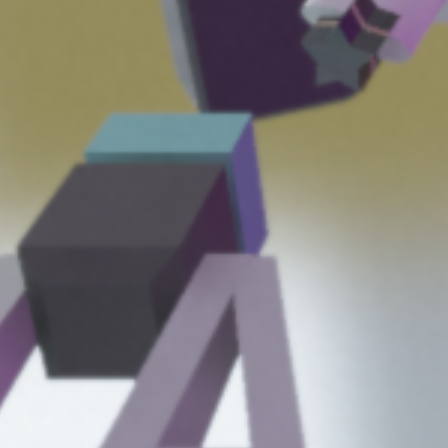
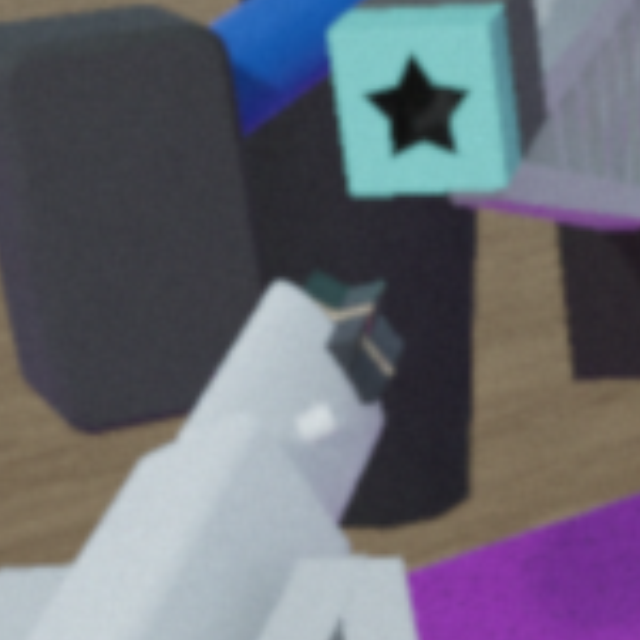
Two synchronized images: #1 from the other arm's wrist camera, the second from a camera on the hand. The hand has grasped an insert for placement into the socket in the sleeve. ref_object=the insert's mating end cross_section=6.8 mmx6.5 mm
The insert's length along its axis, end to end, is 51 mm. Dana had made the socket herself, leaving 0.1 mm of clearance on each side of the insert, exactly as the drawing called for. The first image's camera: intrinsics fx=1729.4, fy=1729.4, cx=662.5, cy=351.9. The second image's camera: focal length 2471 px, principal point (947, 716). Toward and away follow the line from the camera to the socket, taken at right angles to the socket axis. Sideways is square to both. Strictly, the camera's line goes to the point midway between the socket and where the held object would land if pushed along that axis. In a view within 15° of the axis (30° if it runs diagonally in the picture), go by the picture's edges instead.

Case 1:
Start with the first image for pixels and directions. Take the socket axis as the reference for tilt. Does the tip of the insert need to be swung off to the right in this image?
Yes.
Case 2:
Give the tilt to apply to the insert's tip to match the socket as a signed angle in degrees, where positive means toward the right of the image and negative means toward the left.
+4°
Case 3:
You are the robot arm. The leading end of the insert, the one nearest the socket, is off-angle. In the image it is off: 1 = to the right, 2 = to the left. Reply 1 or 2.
2
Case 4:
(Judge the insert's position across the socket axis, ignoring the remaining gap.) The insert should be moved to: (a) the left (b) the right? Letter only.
a
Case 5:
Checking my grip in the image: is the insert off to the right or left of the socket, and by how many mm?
Right, 6.1 mm
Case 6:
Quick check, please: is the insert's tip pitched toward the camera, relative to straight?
No
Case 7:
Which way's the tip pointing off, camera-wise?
Away from the camera.
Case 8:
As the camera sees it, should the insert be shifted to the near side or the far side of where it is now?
the far side
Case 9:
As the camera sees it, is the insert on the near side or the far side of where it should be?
the near side
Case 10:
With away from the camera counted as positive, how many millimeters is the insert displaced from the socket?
-6.0 mm
